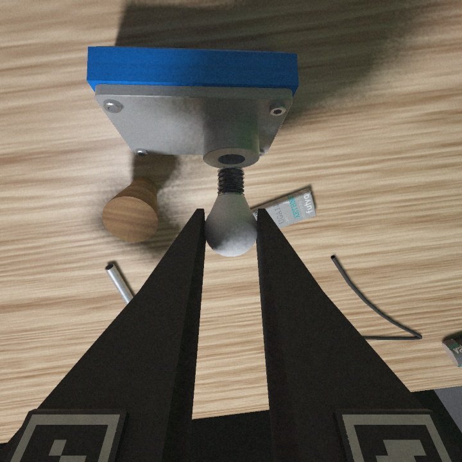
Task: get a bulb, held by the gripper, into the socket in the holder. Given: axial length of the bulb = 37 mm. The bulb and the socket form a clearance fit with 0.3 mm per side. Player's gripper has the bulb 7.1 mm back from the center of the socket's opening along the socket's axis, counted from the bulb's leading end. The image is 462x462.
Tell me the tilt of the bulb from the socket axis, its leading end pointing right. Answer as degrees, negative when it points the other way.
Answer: 1.5

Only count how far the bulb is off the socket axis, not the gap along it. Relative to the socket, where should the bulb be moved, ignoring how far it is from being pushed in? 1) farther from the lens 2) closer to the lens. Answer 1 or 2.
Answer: 1

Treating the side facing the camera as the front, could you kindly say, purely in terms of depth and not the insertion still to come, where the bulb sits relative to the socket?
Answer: In front of it
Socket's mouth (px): (231, 159)
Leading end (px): (230, 170)
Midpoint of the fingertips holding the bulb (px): (231, 221)
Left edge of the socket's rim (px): (217, 160)
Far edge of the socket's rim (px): (231, 164)
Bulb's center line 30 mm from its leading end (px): (230, 239)
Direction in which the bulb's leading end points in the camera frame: [0.00, -0.99, 0.11]
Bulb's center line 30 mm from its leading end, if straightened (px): (232, 239)
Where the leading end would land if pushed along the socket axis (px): (230, 154)
